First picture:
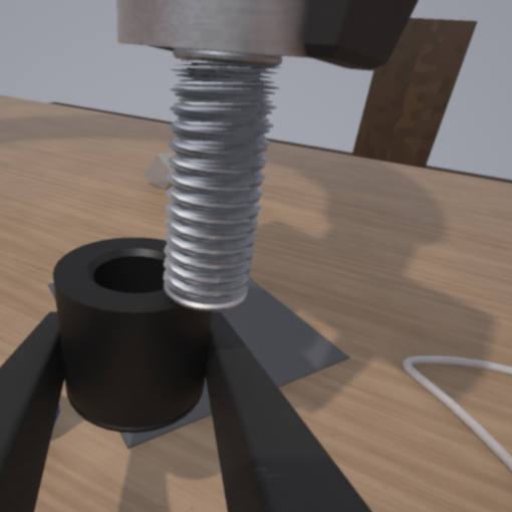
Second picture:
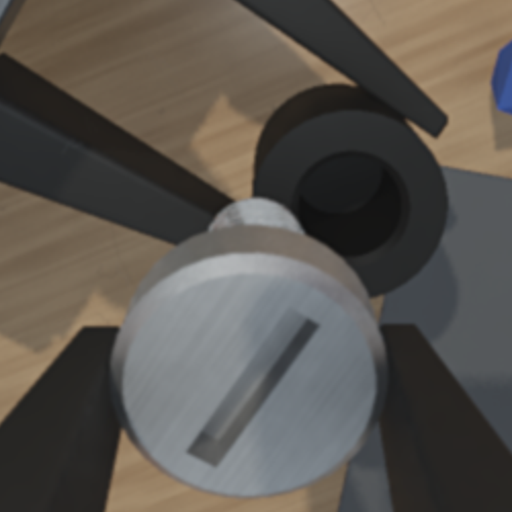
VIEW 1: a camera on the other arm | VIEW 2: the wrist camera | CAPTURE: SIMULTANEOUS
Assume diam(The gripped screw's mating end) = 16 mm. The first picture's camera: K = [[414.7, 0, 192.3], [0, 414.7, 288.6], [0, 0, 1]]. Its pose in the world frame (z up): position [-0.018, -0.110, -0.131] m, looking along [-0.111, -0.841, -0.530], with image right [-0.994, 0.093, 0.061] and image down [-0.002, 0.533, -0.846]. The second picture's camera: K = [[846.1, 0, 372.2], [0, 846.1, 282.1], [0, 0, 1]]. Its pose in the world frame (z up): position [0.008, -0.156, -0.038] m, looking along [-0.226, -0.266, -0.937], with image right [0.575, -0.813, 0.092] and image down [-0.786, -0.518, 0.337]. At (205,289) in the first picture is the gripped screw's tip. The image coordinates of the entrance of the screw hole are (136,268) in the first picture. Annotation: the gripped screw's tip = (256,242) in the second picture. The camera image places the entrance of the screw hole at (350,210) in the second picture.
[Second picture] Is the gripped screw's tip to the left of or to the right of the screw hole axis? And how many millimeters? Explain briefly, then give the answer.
Leading end at (256,242), screw hole at (350,210)
Gap along the axis ≈ 1.0 mm
Pushed straight in, it lands at (256,240)
Its miss has a component of 97.6 px left
Scale that way ≈ 6.1 px/mm
Offset = 97.6 / 6.1 = 16.0 mm
=> 16.0 mm left
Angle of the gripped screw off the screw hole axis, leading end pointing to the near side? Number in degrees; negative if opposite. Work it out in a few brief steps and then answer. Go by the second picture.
Leading end at (256,242)
50 mm back along its center line: (251,389)
If it were straight, that would be at (251,389)
The difference has a component of 0.0 px to the near side
At about 8.16 px/mm, that's 0.0 / 8.16 = 0.0 mm
Its back end leans asin(0.0 / 50) = 0° that way
=> 0
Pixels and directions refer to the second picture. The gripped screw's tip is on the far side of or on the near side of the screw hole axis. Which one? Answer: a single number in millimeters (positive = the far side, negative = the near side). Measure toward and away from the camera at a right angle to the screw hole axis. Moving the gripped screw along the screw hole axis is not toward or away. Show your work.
The second picture: leading end at (256,242), screw hole at (350,210)
The first picture: leading end at (205,289), screw hole at (136,268)
Let g be the gap along the axis, d the offset away from the second picture's camera, and s the offset to the right in the second picture
s ≈ -16.0 mm
In the second picture it looks 0.3 mm out along the axis: 0.3 g + 0.94 d + 0.18 s = 0.3
In the first picture it looks -3.9 mm out along the axis: 0.89 g + 0.29 d + 0.35 s = -3.9
Solving: g = 0.9 mm, d = 3.1 mm
=> +3.1
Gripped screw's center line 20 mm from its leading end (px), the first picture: (215,183)
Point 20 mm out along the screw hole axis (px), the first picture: (136,170)
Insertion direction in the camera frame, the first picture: [-0.07, 0.86, 0.50]
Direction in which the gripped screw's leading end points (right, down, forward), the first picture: [-0.07, 0.86, 0.50]
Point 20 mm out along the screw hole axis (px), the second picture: (363,250)
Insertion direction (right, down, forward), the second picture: [-0.12, -0.36, 0.92]
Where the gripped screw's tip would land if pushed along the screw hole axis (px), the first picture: (204,294)
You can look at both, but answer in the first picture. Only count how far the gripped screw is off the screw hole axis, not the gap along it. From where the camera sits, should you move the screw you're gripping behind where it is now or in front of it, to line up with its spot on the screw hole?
Behind
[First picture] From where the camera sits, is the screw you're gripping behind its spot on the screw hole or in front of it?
In front
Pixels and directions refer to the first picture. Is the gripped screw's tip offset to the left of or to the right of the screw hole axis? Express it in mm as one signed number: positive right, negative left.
+13.5
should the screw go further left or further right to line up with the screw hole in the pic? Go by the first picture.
further left
